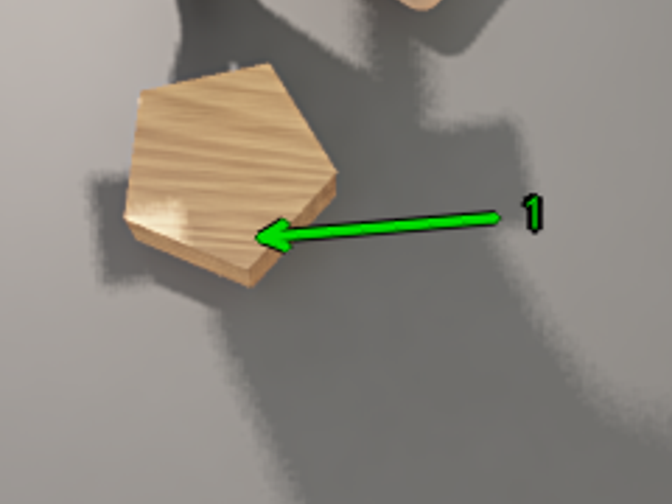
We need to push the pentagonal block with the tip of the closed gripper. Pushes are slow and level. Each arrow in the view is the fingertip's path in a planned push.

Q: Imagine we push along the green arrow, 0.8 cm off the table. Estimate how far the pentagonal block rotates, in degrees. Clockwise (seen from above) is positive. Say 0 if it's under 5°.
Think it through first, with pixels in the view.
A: The push goes from (494, 218) to (262, 237).
In the view, it goes mostly left.
The center of mass is at (226, 174).
The push's line passes below the center of mass.
Pushing left, below the center of mass, turns it clockwise.
Answer: 24
